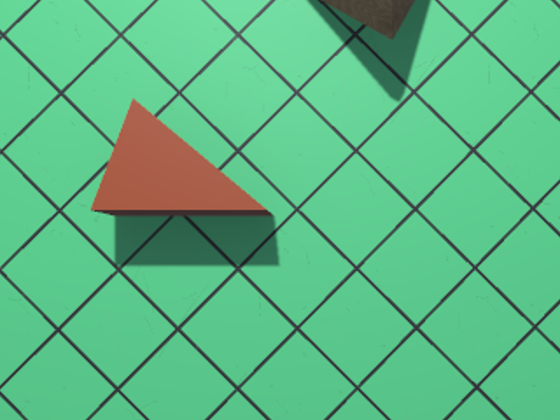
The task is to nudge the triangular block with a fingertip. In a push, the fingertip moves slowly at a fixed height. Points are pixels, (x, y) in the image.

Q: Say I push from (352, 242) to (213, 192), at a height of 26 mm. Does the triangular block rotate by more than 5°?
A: No.
